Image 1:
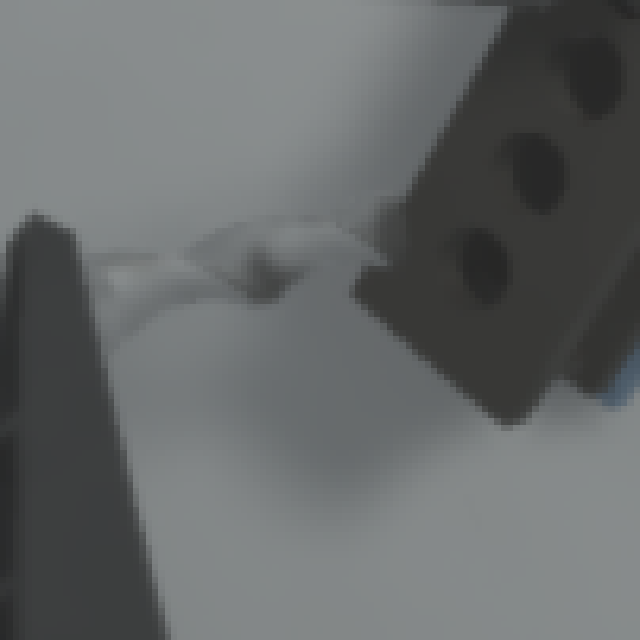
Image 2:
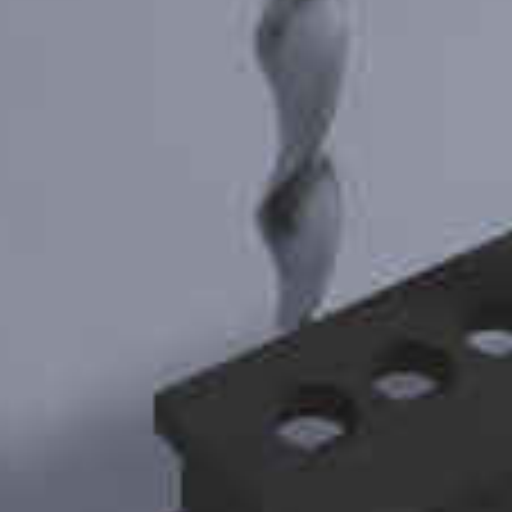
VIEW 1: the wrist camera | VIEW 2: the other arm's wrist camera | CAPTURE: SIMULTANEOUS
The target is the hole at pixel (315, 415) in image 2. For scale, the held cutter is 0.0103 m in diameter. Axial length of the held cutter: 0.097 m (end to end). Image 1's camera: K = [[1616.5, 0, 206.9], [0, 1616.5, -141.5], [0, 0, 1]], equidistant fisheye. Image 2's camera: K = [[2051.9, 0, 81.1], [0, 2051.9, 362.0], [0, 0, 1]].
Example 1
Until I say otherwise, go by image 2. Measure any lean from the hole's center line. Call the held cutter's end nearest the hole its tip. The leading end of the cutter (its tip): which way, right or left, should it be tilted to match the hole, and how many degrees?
Left, 2.1°
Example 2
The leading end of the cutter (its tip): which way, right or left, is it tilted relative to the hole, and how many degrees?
Right, 2.1°
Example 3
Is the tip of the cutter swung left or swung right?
It's swung right.
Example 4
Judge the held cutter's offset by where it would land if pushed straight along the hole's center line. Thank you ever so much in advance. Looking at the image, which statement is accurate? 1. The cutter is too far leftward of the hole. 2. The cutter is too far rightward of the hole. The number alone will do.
1
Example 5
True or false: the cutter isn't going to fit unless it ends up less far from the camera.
True
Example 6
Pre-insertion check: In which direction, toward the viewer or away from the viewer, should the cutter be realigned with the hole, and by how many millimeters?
Toward the viewer, 7.2 mm
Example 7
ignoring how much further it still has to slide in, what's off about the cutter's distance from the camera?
it's too far
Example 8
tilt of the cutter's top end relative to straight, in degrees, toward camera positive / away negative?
+4.3°
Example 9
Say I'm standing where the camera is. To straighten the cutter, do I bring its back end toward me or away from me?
Away
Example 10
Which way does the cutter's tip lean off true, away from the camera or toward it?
Away
